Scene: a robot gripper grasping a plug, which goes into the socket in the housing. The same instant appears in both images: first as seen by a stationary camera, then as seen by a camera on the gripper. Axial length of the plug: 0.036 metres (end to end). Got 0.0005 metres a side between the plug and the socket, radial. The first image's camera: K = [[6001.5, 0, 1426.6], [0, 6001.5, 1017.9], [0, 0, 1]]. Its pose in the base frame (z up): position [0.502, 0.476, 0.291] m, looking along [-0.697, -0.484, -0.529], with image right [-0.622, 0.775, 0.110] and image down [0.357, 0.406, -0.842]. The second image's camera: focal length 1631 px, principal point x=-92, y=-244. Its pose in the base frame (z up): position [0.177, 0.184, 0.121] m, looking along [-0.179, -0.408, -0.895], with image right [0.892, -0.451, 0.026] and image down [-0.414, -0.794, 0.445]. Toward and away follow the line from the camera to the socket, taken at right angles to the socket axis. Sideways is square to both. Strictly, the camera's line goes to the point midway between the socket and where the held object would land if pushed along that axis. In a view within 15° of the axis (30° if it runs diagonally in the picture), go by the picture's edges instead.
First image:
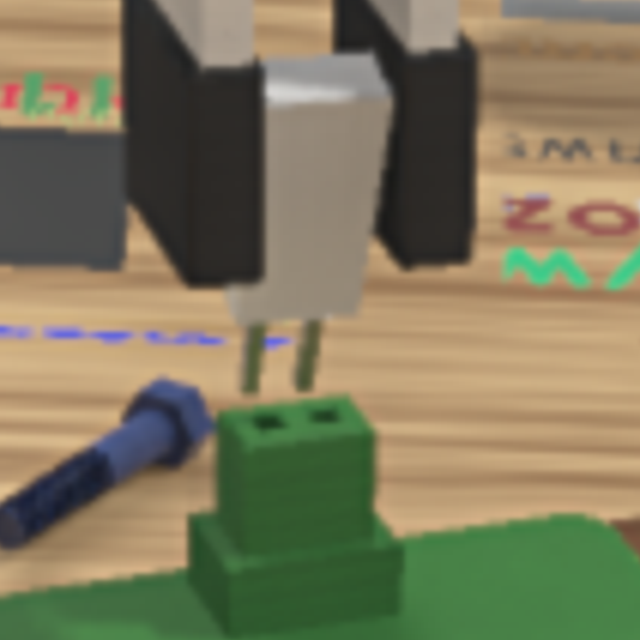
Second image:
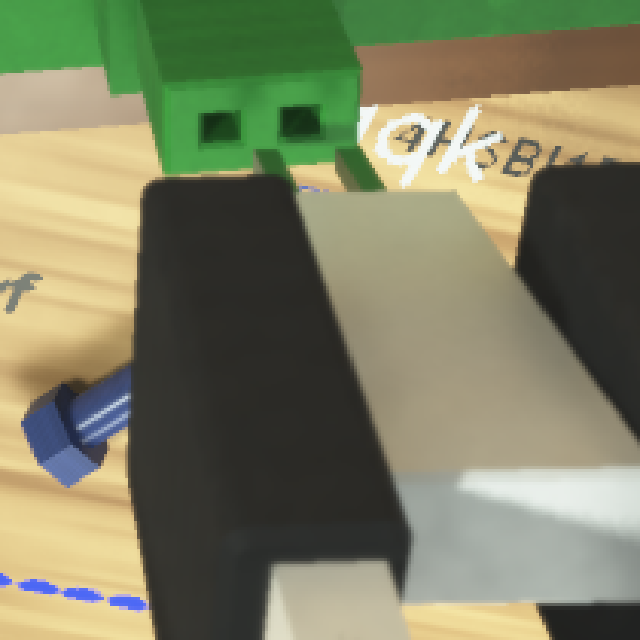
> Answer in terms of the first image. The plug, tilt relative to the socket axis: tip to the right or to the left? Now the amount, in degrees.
6 degrees left

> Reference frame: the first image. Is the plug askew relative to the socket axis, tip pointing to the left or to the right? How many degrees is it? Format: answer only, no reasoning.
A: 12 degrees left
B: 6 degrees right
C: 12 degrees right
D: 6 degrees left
D

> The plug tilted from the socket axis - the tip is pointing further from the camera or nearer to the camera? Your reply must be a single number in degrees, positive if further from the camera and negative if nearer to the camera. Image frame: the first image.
15

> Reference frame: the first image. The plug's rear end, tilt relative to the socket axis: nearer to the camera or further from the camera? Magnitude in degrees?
15 degrees nearer

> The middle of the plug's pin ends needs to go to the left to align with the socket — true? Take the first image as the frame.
no

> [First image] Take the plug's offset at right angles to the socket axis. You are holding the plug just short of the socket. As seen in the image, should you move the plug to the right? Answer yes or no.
Yes

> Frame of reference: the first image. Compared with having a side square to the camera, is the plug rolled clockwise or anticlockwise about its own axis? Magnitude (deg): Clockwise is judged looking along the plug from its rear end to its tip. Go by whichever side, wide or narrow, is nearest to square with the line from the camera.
Hard to tell from this view: probably between 12 degrees anticlockwise and 50 degrees anticlockwise. A closer look or another angle would help.

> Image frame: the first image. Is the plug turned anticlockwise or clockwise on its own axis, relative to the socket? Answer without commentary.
clockwise

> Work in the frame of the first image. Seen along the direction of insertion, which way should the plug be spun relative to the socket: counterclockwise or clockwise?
It should be spun counterclockwise.

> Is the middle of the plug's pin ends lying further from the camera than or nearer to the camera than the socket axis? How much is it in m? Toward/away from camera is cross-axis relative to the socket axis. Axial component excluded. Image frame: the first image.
0.0006 m nearer

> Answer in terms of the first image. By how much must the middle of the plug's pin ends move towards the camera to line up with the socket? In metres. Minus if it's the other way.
-0.0006
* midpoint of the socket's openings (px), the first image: x=296, y=418
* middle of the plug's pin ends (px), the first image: x=275, y=388
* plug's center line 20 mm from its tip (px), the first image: x=299, y=217
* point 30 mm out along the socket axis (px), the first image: x=300, y=112
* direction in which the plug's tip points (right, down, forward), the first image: [-0.24, 0.67, 0.70]
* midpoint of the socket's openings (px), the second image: x=262, y=126
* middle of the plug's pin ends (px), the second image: x=306, y=159
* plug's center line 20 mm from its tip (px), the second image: x=401, y=333
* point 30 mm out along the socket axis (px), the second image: x=402, y=539
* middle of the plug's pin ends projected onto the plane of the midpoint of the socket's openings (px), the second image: x=294, y=125
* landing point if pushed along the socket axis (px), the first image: x=274, y=420
